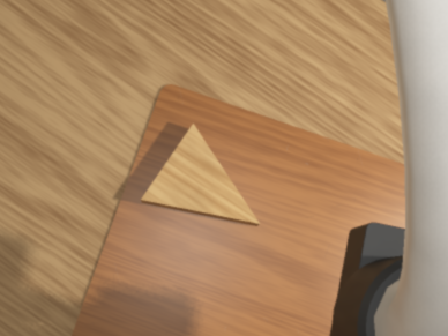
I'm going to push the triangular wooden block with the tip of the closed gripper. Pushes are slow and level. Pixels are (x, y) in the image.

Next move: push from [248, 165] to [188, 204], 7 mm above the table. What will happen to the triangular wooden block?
It slides, and turns clockwise by about 50° (seen from above).
